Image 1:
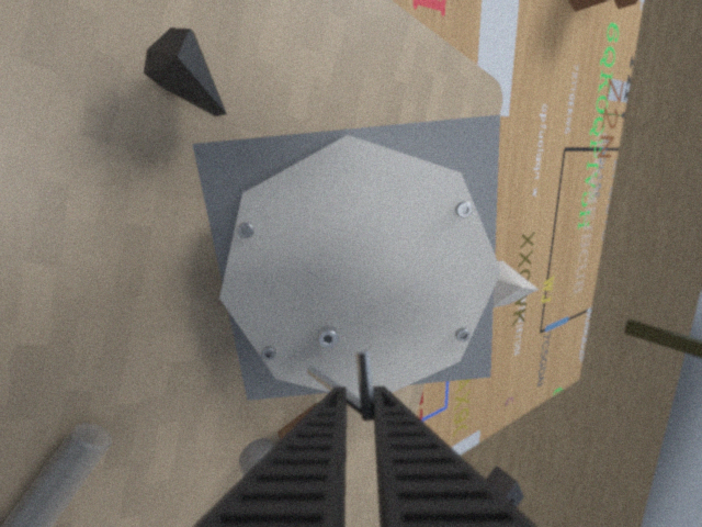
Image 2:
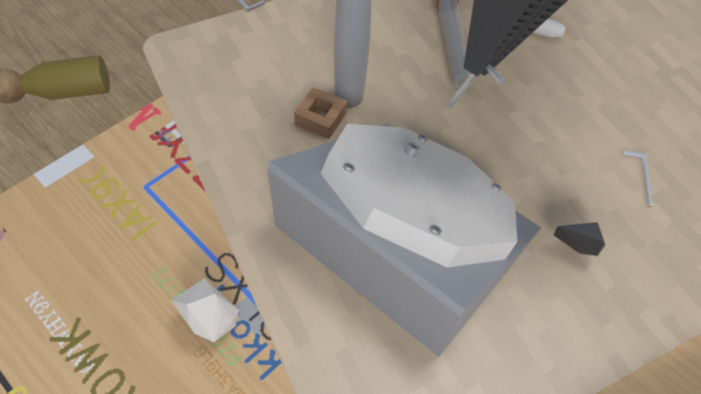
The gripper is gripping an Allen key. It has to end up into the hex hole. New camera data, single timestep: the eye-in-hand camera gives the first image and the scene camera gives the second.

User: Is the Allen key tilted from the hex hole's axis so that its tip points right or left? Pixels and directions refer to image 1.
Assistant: left
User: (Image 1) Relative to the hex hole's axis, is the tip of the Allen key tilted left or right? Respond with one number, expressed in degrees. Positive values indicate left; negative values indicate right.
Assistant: 22
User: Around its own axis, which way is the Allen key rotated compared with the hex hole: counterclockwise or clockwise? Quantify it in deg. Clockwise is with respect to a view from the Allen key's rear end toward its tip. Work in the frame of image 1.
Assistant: Unclear from this view: probably between 33° clockwise and 4° counterclockwise. A closer look or another angle would help.
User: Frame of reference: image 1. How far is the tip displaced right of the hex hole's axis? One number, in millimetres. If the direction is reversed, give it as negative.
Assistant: -5.0
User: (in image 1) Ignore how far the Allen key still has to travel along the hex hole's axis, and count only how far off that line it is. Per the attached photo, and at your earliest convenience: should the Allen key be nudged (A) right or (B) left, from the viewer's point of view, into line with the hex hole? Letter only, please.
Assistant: A
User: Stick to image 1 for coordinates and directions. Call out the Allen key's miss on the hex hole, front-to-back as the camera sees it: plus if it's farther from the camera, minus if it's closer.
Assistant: -5.3 mm
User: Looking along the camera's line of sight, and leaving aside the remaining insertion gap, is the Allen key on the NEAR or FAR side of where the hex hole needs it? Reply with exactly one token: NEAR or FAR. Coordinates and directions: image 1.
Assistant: NEAR
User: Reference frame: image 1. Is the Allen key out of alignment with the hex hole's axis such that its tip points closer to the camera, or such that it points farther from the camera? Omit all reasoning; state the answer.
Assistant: farther
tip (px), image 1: (310, 369)
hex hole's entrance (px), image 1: (328, 339)
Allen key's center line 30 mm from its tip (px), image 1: (352, 400)
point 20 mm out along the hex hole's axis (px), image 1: (326, 369)
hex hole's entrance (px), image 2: (414, 145)
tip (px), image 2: (449, 105)
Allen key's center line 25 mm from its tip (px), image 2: (471, 77)
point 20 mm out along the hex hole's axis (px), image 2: (429, 114)
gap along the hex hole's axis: 28.5 mm
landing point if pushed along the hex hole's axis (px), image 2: (426, 150)
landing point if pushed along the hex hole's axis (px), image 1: (316, 326)
